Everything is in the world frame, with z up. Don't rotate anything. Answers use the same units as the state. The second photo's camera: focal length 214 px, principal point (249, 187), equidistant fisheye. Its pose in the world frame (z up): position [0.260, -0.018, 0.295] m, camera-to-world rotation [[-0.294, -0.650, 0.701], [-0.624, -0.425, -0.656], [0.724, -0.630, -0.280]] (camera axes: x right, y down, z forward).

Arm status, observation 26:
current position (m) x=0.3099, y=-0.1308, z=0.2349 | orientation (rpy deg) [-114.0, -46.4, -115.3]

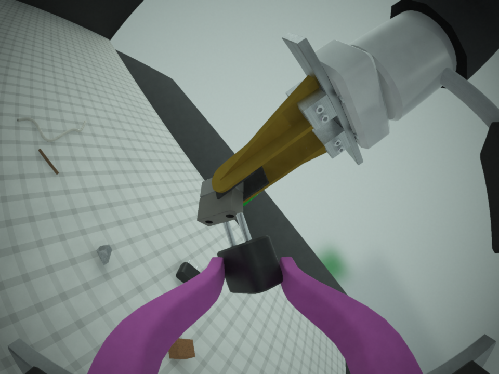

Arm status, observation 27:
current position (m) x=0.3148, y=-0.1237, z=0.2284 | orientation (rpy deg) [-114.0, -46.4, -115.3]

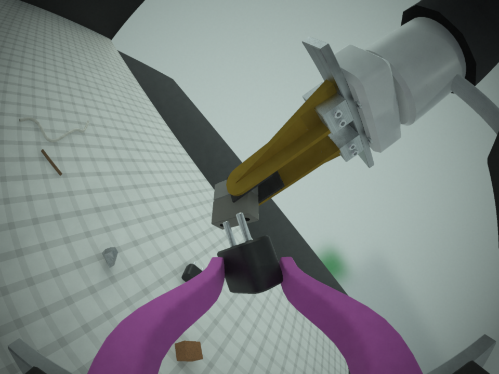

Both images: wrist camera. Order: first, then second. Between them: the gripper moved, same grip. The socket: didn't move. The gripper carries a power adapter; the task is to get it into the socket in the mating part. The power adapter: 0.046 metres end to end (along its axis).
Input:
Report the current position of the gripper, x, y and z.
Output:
x=0.3148, y=-0.1237, z=0.2284
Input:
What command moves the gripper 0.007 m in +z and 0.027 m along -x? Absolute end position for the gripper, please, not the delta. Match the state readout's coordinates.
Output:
x=0.2878, y=-0.1237, z=0.2354
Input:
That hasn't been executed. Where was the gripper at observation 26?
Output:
x=0.3099, y=-0.1308, z=0.2349
